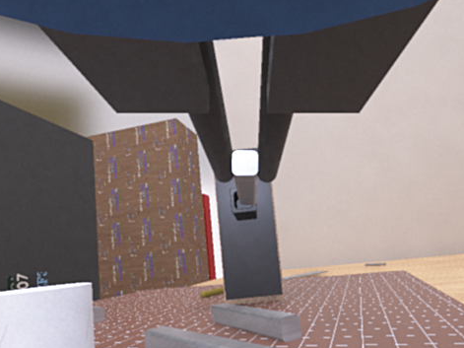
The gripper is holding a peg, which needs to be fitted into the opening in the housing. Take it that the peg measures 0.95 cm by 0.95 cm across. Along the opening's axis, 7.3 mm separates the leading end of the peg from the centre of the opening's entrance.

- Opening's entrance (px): (243, 199)
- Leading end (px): (247, 196)
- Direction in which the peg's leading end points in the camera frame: [0.00, 0.15, 0.99]
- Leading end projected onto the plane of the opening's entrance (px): (248, 198)

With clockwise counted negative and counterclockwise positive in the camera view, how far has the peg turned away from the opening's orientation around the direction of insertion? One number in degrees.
-6°

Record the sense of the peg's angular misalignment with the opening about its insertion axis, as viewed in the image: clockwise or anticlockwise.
clockwise

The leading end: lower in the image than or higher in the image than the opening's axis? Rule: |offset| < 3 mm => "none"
none

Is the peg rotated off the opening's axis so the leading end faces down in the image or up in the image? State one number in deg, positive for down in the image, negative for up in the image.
2

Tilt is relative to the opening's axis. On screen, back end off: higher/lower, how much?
Higher, 2°

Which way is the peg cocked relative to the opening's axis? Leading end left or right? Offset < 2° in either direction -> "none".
none
